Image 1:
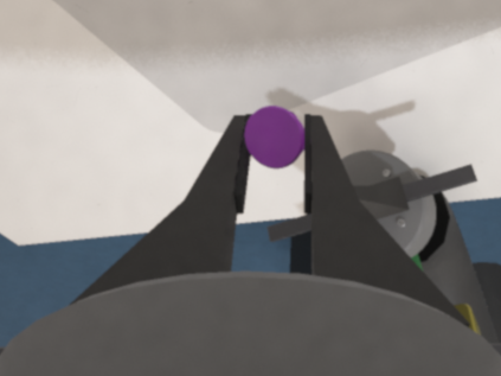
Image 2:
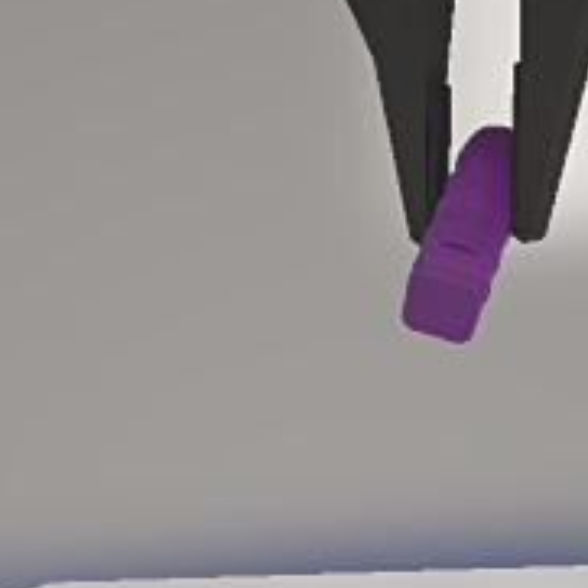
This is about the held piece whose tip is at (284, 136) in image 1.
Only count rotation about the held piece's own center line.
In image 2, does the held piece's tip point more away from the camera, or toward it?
toward
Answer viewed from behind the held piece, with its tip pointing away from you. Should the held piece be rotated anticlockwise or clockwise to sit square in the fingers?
clockwise
